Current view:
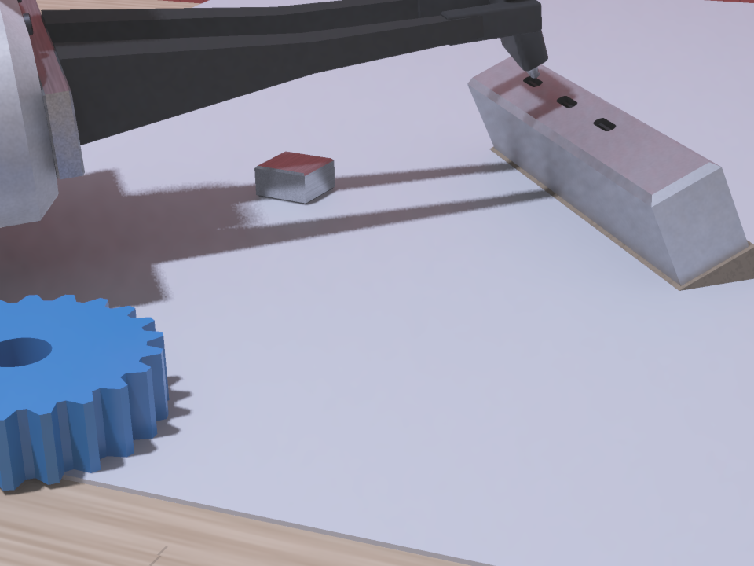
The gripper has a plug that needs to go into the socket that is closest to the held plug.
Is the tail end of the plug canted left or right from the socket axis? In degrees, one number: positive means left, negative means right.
-5
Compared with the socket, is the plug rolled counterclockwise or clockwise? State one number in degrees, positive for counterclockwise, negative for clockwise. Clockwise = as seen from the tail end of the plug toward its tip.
-2
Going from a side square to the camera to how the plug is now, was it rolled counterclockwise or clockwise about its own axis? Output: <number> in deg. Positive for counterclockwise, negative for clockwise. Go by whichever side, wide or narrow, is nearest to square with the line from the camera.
18
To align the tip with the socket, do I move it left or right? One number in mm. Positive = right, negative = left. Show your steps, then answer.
Tip at [529, 69], socket at [532, 81]
Gap along the axis ≈ 3.4 mm
Pushed straight in, it lands at [534, 79]
Its miss has a component of 1.9 px right
Scale that way ≈ 3.69 px/mm
Offset = 1.9 / 3.69 = 0.5 mm
Answer: -0.5
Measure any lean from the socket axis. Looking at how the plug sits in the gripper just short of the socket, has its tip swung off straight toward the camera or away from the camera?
Its tip has swung 24° away from the camera.
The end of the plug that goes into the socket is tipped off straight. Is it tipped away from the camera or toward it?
away
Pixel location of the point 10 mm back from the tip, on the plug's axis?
[523, 44]
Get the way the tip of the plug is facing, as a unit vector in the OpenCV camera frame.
[0.26, 0.56, 0.79]
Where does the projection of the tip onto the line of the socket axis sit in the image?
[528, 70]
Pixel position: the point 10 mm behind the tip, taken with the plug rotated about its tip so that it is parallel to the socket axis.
[517, 37]
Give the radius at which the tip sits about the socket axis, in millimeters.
0.9
